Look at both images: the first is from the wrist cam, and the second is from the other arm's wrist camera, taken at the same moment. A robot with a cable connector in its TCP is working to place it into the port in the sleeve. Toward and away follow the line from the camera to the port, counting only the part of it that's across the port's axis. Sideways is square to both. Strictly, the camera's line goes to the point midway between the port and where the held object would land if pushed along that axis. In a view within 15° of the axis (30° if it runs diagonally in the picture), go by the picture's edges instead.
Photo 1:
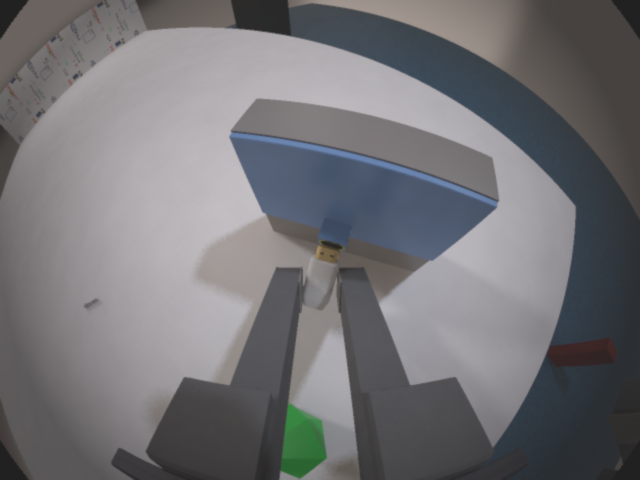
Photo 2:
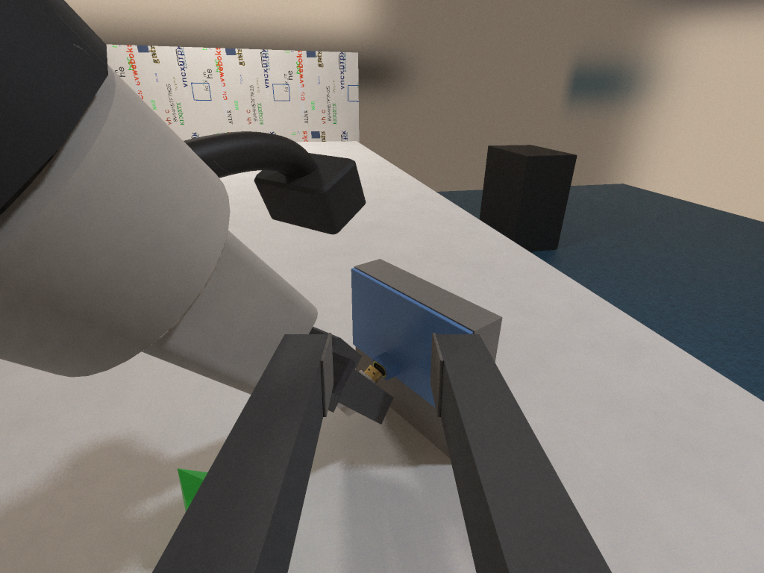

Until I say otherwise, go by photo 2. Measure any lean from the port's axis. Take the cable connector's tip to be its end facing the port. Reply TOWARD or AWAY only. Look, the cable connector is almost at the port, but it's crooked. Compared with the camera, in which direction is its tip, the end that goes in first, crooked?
TOWARD
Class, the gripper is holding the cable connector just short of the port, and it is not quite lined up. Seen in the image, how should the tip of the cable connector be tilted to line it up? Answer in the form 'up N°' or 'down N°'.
down 23°
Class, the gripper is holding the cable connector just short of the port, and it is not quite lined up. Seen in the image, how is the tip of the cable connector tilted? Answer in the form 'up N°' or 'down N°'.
up 23°
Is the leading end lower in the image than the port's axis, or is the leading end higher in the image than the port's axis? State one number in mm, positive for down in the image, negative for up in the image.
-0.5
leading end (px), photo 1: (329, 247)
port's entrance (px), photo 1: (331, 245)
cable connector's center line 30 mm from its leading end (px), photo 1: (315, 297)
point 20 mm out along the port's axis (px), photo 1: (320, 280)
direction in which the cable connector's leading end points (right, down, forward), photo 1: [0.24, -0.95, -0.19]
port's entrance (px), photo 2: (379, 369)
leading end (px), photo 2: (376, 369)
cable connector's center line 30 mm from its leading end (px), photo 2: (346, 404)
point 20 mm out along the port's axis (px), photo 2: (355, 381)
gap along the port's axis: 1.7 mm
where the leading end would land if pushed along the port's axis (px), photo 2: (378, 368)
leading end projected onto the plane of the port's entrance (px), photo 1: (330, 244)
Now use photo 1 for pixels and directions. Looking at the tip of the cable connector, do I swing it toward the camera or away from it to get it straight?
Away
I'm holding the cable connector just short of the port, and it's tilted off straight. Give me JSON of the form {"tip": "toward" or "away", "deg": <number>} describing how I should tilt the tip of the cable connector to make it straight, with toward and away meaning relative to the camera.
{"tip": "away", "deg": 32}
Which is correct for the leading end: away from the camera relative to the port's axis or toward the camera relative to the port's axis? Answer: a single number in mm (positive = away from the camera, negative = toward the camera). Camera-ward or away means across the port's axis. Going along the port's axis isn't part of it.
0.2
